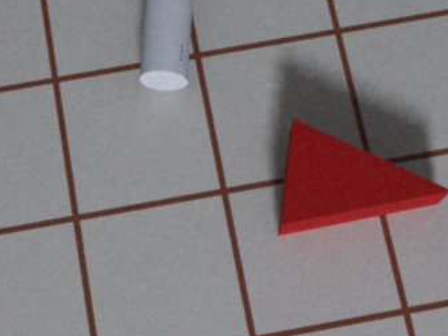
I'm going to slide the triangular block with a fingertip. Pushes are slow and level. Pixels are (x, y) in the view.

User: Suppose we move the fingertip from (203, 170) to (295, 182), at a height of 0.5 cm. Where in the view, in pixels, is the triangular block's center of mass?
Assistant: (338, 184)

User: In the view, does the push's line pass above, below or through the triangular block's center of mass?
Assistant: Through it

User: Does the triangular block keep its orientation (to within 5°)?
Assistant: Yes
